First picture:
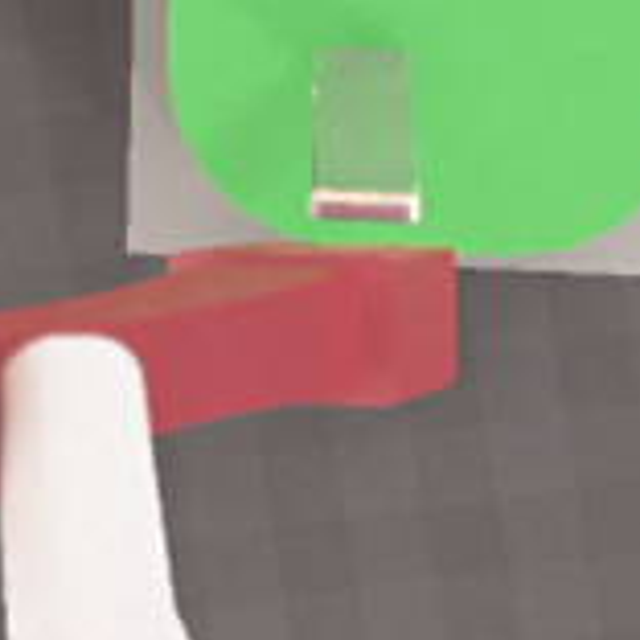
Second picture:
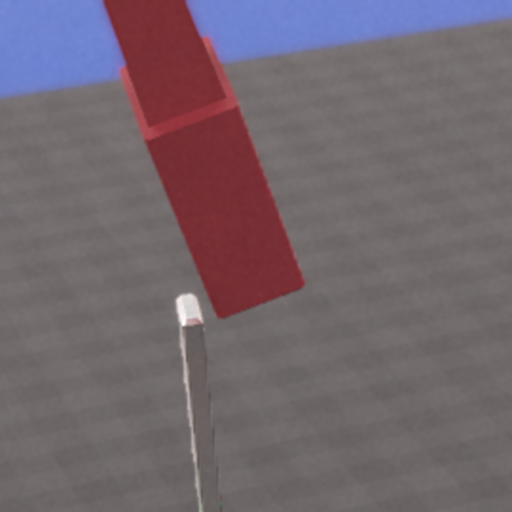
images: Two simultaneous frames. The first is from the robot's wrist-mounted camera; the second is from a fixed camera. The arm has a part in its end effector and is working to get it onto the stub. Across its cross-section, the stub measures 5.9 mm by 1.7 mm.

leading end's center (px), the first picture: [349, 312]
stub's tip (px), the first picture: [363, 209]
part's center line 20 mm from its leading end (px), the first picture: [270, 330]
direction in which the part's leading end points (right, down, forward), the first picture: [0.31, 0.03, 0.95]
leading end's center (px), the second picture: [247, 267]
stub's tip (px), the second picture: [188, 306]
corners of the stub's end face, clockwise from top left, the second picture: [180, 295], [191, 293], [197, 317], [186, 319]
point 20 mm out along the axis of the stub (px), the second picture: [163, 68]
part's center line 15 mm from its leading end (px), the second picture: [188, 114]
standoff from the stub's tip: 3.1 mm
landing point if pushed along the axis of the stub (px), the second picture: [250, 302]
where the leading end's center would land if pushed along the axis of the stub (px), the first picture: [349, 295]
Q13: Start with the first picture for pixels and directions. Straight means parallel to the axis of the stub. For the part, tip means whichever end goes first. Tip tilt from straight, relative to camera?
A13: 15° away from the camera.
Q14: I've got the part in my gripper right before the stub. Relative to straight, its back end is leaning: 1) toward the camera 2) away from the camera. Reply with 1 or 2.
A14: 1
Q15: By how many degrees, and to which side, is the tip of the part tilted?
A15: 11° to the right
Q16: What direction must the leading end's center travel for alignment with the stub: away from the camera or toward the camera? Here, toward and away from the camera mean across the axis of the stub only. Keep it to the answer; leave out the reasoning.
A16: toward
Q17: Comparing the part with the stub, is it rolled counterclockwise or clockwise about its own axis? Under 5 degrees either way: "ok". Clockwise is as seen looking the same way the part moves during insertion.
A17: ok
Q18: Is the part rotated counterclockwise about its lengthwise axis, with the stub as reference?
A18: yes
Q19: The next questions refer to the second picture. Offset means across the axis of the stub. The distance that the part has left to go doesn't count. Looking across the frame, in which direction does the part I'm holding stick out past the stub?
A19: To the right.
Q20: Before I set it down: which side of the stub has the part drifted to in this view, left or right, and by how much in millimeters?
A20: Right, 5.0 millimeters
